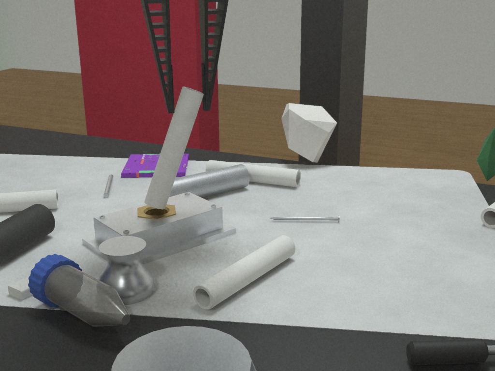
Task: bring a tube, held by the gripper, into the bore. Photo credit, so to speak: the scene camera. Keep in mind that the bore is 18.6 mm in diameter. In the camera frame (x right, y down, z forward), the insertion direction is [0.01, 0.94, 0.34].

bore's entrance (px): [156, 210]
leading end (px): [154, 205]
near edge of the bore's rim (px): [156, 214]
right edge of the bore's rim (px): [167, 209]
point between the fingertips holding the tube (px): [188, 111]
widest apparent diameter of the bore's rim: 22 px
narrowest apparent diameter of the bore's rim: 8 px
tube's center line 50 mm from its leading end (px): [173, 149]
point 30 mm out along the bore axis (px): [154, 177]
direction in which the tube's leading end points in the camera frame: [-0.33, 0.93, 0.17]
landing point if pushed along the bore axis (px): [155, 210]
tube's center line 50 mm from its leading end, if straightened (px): [151, 148]

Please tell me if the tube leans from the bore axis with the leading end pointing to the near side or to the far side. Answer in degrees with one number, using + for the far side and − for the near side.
-6

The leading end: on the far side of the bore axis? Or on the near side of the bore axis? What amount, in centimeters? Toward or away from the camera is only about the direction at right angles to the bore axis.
Can't tell exactly from this view: somewhere between 0.30 cm to the near side and 0.70 cm to the far side. A closer look or another angle would help.

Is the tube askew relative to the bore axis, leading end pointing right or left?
left
